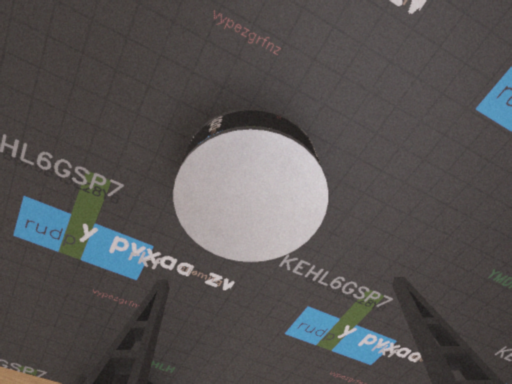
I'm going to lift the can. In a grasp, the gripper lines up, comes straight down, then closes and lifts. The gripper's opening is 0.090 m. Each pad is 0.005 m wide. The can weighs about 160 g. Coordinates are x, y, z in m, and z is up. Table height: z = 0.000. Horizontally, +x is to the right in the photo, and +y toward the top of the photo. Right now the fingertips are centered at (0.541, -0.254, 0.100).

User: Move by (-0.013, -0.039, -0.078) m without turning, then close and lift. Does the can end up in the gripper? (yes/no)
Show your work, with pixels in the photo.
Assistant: Open fingertips: (178, 240) and (321, 238)
Their height above the table: 0.021 m
Way in: clear.
The fingers overlap it by 0.014 m from their tips.
They meet a corner or a slope.
That's too steep for friction to hold.
Answer: no

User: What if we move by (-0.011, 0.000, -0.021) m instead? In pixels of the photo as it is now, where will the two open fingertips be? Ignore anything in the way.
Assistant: (153, 250) and (353, 248)

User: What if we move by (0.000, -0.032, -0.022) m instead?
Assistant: (185, 299) and (366, 297)

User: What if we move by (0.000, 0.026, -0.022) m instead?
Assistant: (171, 200) and (387, 197)
